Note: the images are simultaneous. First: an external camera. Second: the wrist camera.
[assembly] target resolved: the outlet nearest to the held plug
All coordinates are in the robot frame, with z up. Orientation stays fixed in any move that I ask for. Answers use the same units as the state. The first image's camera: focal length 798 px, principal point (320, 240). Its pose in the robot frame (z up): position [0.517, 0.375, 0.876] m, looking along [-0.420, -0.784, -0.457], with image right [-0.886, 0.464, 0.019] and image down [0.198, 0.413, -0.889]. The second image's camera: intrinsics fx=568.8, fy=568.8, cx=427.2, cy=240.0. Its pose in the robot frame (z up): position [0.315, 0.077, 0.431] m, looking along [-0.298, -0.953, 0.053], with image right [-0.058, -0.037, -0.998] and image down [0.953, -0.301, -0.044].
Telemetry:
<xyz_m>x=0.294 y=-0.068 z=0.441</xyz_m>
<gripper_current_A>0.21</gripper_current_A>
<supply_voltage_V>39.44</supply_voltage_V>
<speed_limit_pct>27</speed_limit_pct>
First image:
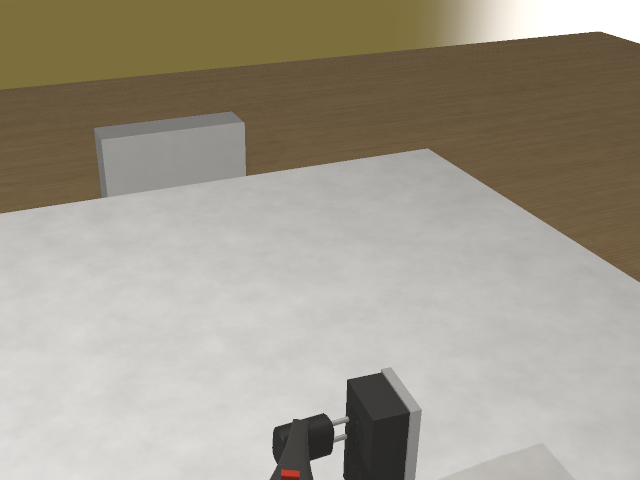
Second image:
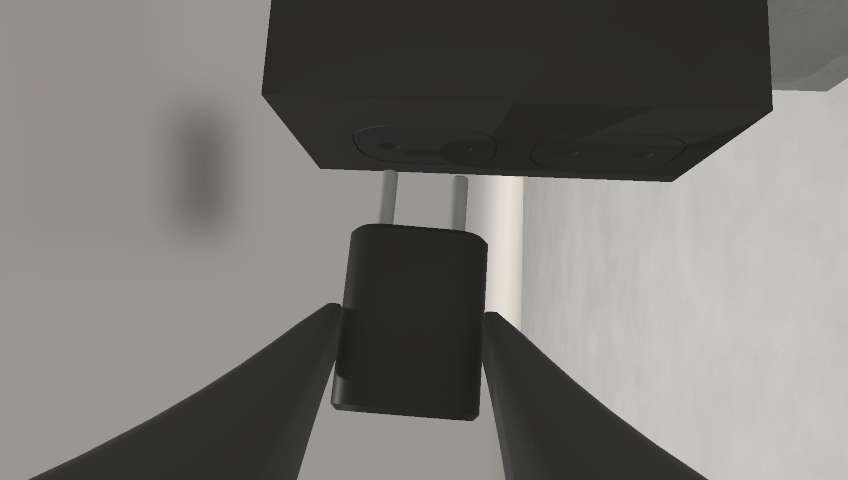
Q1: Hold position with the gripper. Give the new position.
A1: x=0.294 y=-0.068 z=0.441
